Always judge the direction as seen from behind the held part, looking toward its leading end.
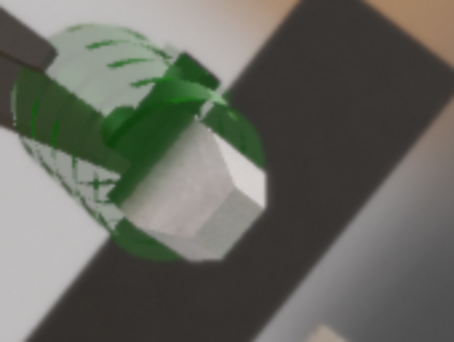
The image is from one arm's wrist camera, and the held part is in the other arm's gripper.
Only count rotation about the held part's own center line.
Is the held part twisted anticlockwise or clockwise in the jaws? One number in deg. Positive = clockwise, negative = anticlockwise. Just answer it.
5
